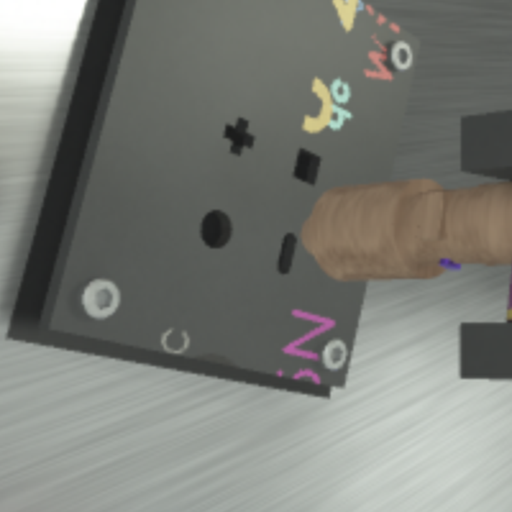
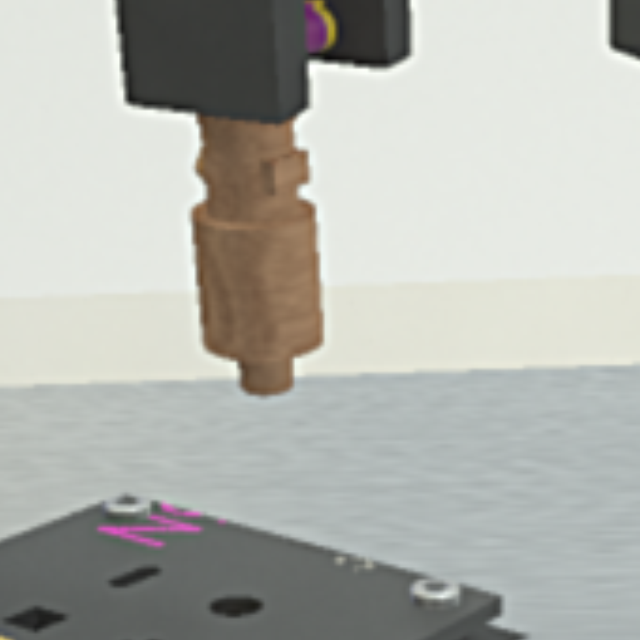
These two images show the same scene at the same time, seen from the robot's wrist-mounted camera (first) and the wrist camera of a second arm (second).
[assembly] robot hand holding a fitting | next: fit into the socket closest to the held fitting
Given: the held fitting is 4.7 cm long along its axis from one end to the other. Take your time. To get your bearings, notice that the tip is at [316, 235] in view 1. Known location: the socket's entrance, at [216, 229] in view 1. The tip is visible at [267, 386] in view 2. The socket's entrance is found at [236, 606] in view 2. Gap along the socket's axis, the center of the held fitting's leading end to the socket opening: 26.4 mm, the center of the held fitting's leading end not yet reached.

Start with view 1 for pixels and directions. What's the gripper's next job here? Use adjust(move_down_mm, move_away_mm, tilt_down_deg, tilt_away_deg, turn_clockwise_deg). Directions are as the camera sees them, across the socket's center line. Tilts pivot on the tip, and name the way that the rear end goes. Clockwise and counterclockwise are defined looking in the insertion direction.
adjust(0.2, 4.7, 6, 0, 0)

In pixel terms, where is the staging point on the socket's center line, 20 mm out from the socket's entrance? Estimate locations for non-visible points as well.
[308, 236]

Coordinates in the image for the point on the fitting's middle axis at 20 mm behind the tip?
[429, 228]

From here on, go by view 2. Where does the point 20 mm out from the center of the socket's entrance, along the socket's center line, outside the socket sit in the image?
[230, 437]

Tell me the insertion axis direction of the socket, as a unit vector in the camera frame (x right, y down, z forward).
[-0.07, 0.93, 0.37]

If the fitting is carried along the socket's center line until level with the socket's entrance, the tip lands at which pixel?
[273, 613]

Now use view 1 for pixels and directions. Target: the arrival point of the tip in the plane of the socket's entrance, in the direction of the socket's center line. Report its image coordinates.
[191, 226]
